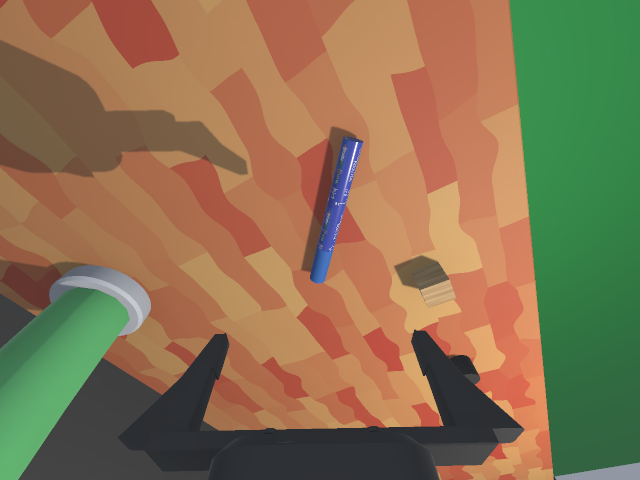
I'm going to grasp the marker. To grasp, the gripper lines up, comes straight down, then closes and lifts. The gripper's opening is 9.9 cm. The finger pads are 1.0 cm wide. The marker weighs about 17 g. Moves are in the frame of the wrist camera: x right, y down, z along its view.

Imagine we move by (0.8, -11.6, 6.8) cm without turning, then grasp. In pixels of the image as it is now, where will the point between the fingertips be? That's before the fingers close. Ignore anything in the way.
(330, 160)

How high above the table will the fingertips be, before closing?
0.7 cm

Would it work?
Yes

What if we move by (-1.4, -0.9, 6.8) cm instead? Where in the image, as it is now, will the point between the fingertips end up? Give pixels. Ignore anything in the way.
(302, 293)

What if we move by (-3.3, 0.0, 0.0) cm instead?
(259, 337)

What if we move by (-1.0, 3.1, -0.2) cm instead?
(301, 396)

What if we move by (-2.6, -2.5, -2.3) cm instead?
(262, 300)
